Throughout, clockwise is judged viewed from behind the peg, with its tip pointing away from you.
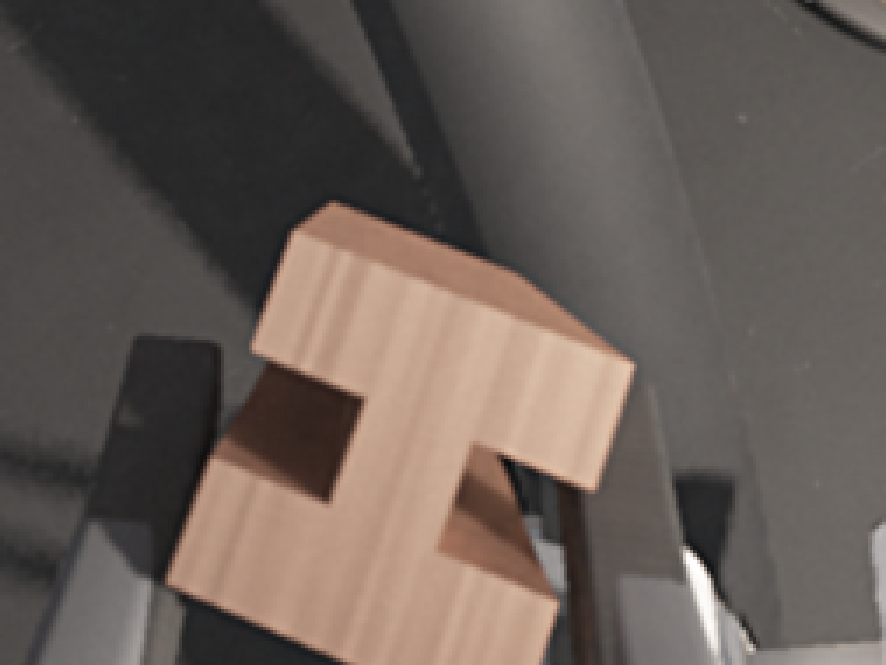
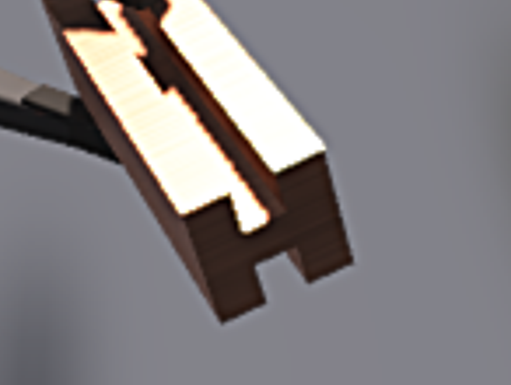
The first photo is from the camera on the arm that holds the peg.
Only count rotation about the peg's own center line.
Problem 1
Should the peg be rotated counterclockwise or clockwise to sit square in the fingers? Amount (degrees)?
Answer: 16.1° counterclockwise
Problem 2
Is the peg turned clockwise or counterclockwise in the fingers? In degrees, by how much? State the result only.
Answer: 16.1° clockwise
